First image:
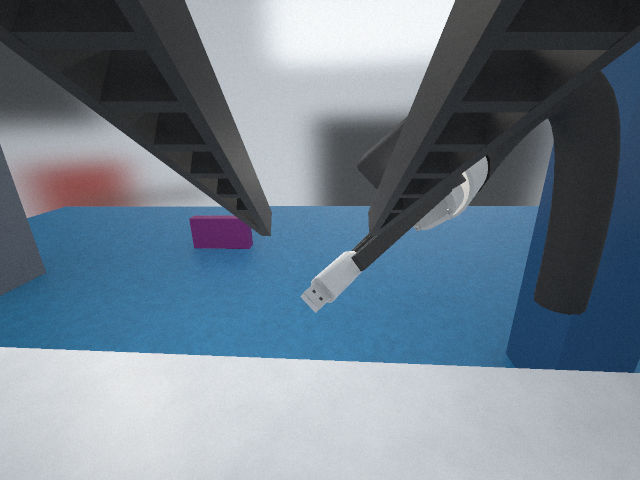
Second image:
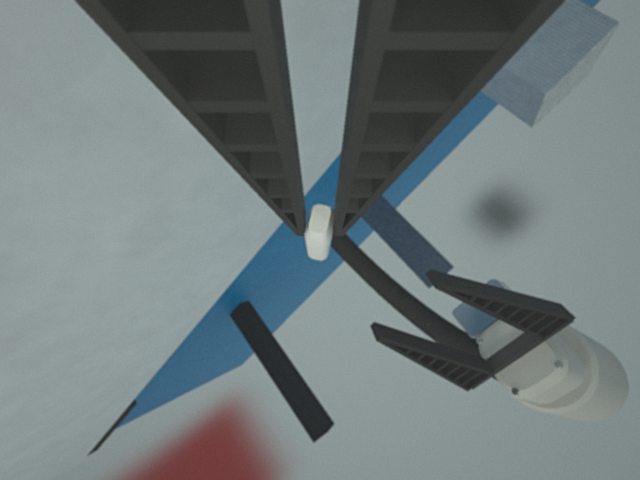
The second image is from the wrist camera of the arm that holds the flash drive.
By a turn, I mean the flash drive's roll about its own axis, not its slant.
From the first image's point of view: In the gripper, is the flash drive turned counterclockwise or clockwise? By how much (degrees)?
counterclockwise, 12°
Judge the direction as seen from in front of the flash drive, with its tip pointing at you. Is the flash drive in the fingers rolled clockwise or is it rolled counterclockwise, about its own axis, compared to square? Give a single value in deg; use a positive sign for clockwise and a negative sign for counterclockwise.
-12
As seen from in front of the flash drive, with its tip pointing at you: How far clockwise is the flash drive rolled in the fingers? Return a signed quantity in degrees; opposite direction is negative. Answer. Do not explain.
-12
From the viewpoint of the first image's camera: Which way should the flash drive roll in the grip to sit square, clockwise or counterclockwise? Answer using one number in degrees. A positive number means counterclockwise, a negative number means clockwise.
-12
